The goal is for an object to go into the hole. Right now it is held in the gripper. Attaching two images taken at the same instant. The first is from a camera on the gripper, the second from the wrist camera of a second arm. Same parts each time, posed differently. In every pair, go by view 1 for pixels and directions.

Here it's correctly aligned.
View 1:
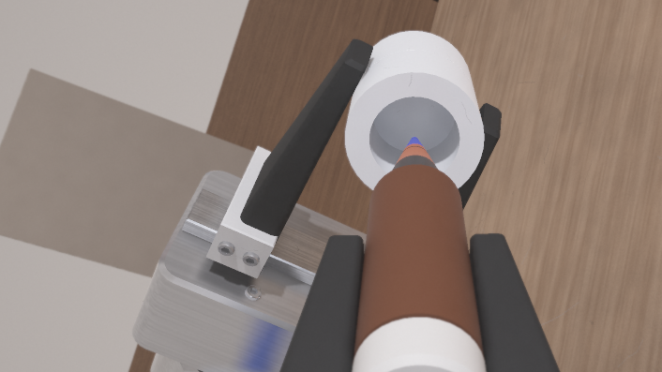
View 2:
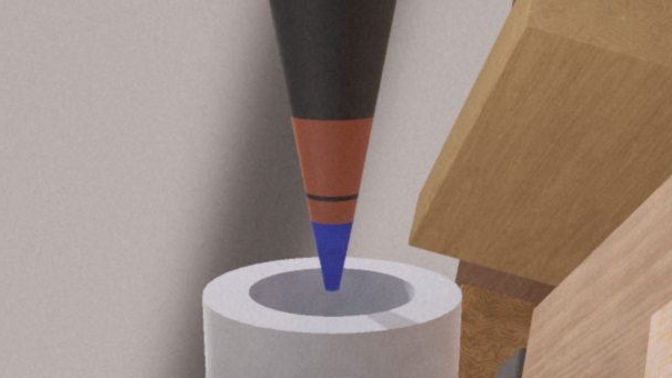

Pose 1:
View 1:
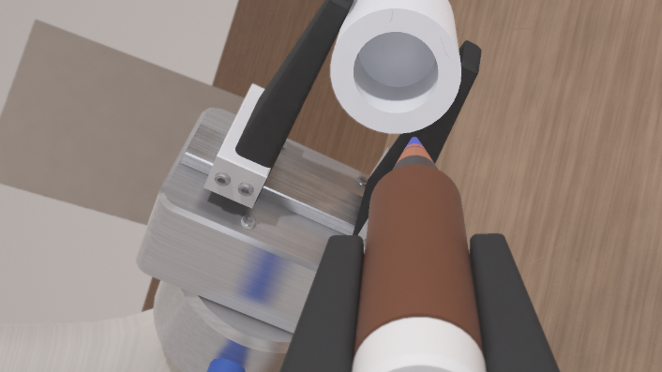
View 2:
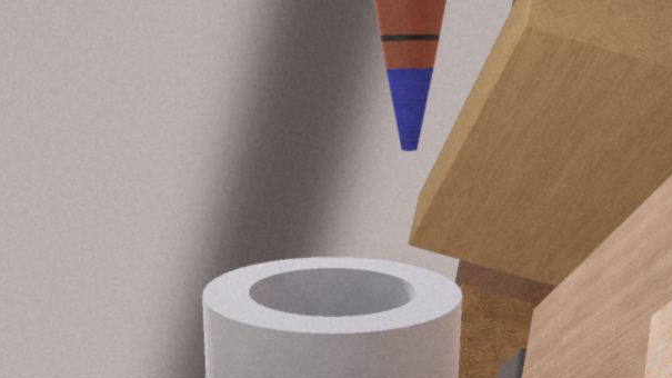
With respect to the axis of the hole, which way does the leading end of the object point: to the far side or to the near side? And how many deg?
3° to the far side

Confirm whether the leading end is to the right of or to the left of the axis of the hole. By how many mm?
5.5 mm right

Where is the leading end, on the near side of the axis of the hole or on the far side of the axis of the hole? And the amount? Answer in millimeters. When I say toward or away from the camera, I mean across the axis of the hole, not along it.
10.3 mm to the far side

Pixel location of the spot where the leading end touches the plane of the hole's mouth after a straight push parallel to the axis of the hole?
(414, 110)

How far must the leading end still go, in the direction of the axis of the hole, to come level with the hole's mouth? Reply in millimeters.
19.9 mm

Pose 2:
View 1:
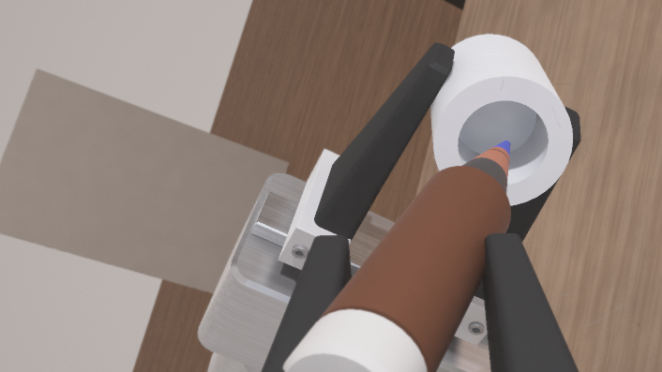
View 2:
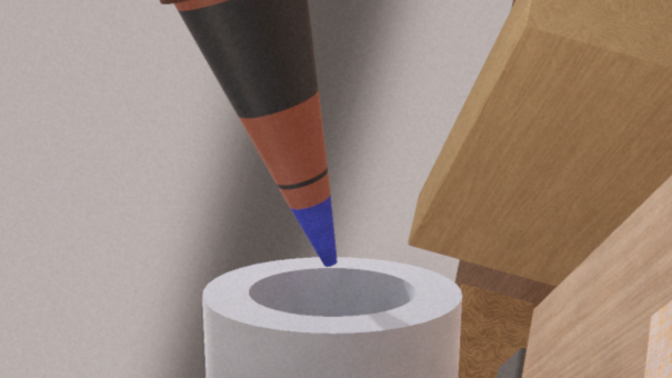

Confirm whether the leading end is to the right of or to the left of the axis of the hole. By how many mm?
0.8 mm right

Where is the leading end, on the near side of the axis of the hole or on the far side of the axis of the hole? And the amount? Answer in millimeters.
1.1 mm to the near side

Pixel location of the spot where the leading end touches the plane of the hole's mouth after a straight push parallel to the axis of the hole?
(505, 139)

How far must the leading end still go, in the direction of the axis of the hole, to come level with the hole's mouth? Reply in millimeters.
3.4 mm
